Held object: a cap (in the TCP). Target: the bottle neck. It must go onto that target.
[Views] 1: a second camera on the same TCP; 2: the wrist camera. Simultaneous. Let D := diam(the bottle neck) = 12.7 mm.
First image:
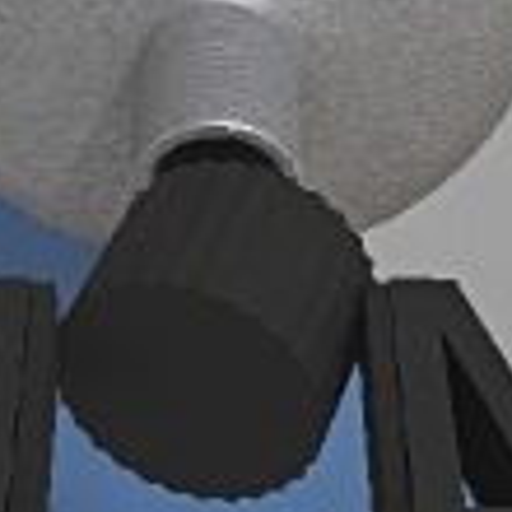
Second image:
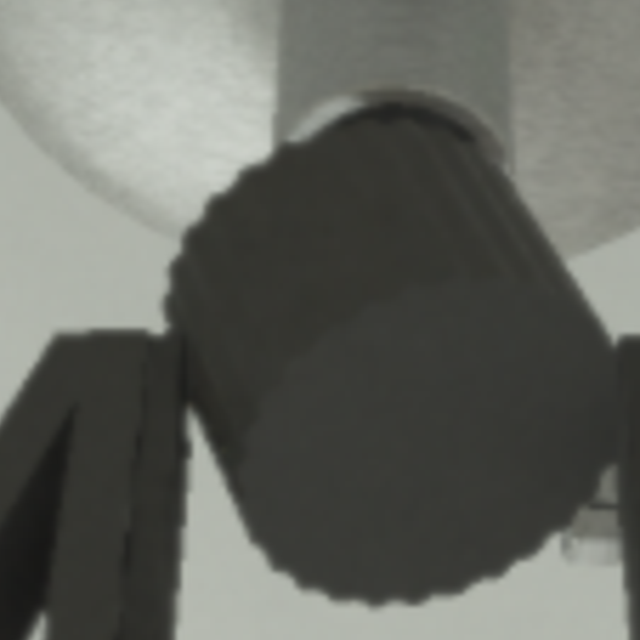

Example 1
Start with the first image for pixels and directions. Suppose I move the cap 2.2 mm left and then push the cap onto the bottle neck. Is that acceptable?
Not yet. Swing the cap's tail end 19 degrees right, pivoting on its leading end. Then make that move, and push it straight on.
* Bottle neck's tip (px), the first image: (216, 194)
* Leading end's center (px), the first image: (248, 270)
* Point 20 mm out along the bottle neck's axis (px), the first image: (216, 377)
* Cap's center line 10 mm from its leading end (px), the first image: (201, 363)
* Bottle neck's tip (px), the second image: (392, 186)
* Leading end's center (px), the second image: (347, 283)
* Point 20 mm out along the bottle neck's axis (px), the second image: (391, 443)
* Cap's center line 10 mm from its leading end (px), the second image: (413, 404)
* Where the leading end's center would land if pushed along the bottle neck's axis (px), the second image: (349, 181)
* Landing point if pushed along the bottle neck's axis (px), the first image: (246, 197)
